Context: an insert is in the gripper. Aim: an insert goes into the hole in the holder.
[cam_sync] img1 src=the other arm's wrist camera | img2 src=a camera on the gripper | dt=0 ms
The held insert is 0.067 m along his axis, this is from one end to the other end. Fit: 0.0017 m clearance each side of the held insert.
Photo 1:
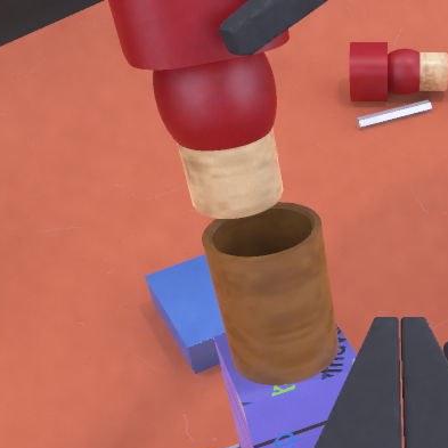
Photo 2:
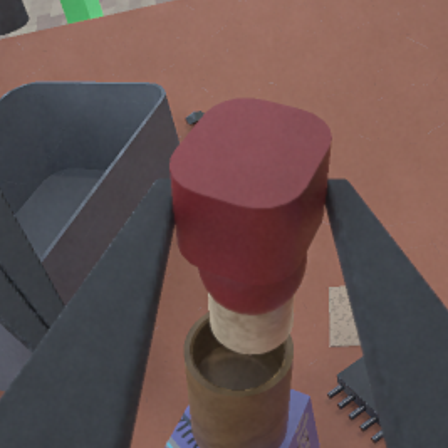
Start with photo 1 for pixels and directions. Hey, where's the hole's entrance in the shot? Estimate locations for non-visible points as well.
[261, 229]
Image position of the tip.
[238, 198]
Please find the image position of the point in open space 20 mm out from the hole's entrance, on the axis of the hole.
[248, 162]
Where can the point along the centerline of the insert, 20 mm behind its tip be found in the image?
[223, 128]
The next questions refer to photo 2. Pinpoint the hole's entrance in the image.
[238, 347]
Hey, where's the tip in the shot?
[251, 321]
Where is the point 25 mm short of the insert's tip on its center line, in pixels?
[251, 265]
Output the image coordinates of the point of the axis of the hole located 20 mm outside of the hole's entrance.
[238, 307]
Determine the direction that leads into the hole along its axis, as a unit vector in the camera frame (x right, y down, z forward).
[0.00, 0.73, 0.68]
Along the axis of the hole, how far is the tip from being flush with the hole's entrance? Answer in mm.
9.6 mm
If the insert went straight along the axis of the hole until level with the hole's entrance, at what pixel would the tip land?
[251, 340]
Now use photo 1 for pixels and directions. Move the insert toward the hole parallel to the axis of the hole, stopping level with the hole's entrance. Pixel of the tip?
[245, 229]
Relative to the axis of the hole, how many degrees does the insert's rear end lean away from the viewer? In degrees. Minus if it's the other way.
-0.1
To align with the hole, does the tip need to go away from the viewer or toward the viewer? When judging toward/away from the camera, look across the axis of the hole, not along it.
Toward
